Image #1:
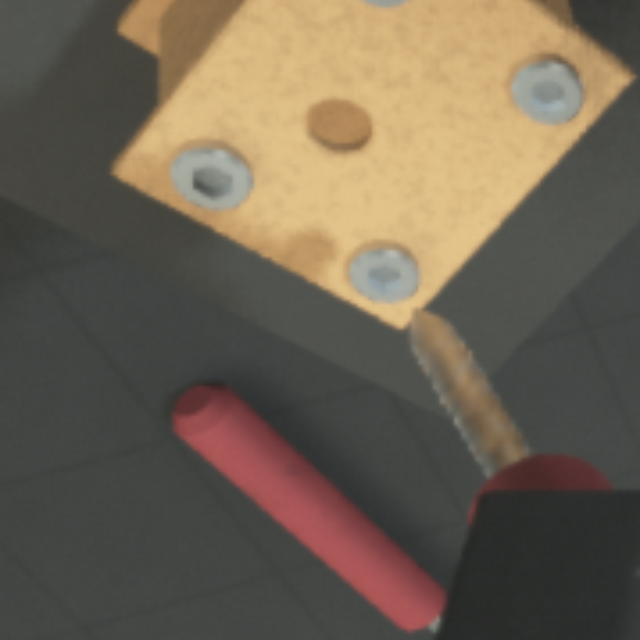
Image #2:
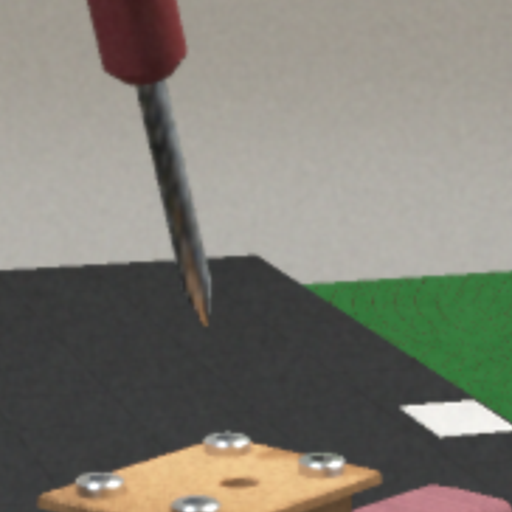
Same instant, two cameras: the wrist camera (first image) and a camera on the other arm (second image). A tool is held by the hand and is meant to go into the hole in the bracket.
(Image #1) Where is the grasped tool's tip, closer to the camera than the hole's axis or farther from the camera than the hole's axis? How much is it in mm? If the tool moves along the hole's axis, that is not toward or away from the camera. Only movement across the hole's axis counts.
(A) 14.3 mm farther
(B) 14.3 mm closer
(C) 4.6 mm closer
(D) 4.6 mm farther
D
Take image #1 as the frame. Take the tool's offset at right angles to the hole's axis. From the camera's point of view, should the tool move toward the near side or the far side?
Toward the near side.
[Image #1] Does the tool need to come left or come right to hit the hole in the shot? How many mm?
Left, 4.2 mm
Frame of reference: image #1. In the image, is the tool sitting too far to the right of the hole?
Yes
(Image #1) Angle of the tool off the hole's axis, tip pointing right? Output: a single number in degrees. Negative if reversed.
-10
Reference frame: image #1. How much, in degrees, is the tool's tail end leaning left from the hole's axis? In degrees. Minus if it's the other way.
-10
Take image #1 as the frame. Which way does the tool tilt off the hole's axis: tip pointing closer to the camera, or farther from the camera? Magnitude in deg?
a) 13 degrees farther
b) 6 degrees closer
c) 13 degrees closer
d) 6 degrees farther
a
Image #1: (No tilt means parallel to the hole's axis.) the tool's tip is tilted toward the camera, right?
no
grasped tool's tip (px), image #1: (415, 310)
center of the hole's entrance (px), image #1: (340, 128)
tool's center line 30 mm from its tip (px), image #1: (520, 481)
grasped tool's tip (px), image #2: (205, 325)
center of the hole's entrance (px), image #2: (238, 481)
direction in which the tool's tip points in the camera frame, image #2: [0.18, 0.83, 0.53]
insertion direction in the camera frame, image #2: [0.00, 0.94, 0.33]
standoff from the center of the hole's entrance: 19.4 mm
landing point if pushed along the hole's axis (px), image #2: (207, 471)
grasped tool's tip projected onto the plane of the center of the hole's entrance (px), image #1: (397, 177)
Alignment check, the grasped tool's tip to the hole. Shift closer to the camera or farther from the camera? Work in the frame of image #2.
closer
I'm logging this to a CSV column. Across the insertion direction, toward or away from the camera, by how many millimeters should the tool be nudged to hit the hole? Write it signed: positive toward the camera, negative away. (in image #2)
4.9
